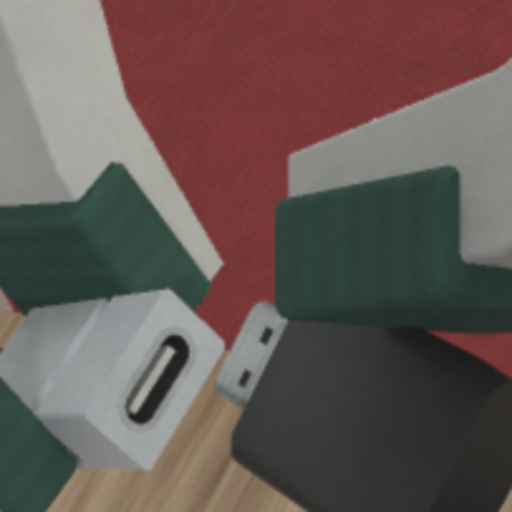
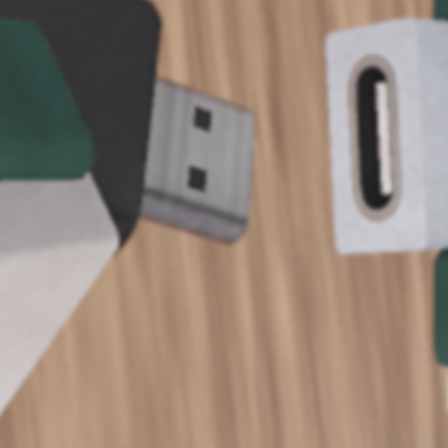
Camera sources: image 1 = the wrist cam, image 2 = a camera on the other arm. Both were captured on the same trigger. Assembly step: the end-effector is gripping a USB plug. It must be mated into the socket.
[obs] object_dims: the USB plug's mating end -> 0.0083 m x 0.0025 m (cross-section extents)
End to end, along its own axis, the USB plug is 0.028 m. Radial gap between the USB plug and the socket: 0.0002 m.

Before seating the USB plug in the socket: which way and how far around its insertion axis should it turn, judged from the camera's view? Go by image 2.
clockwise 19°
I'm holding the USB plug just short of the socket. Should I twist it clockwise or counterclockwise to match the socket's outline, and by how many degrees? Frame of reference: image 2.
Clockwise, 19 degrees.
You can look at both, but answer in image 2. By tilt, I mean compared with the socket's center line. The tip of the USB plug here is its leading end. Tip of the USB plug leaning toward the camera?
Yes
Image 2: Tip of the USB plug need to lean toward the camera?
No
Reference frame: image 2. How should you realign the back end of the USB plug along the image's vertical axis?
Tilt it down
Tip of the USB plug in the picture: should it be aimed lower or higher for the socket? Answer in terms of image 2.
higher
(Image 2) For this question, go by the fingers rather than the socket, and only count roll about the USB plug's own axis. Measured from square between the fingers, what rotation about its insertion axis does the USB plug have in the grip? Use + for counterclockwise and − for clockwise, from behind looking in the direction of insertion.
-17°
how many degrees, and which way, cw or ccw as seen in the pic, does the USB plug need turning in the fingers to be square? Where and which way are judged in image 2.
17° ccw
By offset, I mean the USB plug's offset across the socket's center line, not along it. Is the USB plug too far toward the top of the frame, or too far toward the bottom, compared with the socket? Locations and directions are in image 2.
Too far toward the bottom
